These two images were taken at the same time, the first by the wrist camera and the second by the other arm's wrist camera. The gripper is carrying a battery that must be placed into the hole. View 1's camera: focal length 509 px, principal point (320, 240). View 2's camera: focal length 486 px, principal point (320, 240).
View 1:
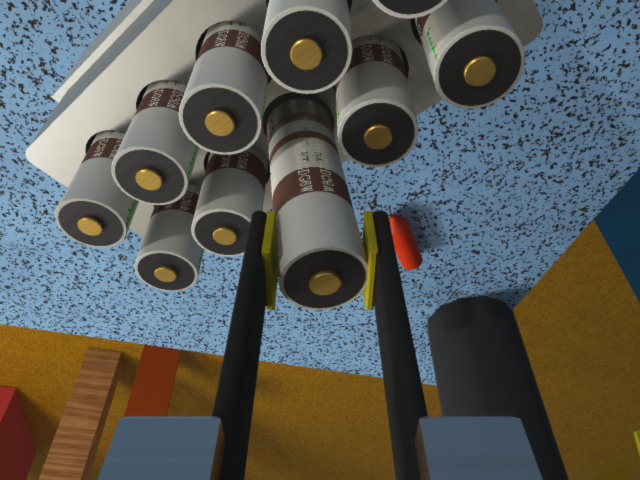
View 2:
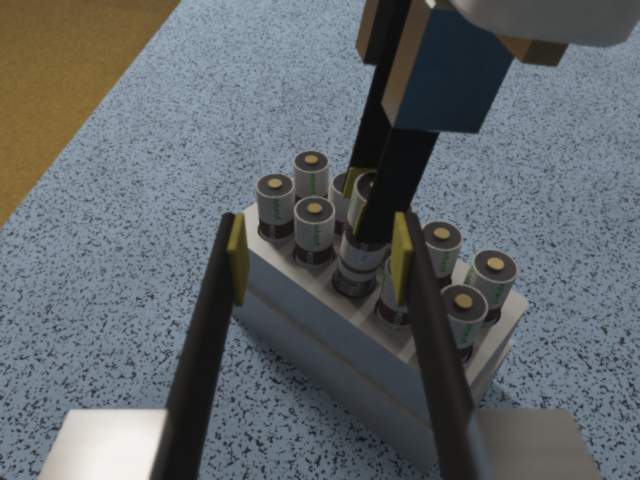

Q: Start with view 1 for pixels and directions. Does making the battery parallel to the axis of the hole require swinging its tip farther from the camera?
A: No
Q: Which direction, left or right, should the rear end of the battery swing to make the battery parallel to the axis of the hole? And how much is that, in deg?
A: Left, 6°
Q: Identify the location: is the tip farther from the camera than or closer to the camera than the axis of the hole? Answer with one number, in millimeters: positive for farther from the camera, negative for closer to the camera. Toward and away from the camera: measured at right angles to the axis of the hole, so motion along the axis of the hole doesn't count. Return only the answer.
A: 0.1
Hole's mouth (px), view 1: (298, 124)
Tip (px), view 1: (298, 127)
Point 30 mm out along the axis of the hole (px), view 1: (295, 181)
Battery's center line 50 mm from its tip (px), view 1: (315, 224)
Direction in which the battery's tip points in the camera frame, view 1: [-0.12, -0.66, 0.74]
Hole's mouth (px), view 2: (354, 280)
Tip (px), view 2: (354, 279)
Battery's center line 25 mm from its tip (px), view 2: (361, 251)
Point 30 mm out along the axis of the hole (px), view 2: (358, 241)
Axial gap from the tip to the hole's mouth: 1.4 mm
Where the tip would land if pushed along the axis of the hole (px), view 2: (353, 281)
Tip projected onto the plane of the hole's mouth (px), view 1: (298, 125)
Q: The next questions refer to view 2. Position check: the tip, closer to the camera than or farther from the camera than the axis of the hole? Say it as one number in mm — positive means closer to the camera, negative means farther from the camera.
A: 0.2
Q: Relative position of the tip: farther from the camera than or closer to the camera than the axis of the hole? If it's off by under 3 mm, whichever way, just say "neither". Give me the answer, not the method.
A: neither
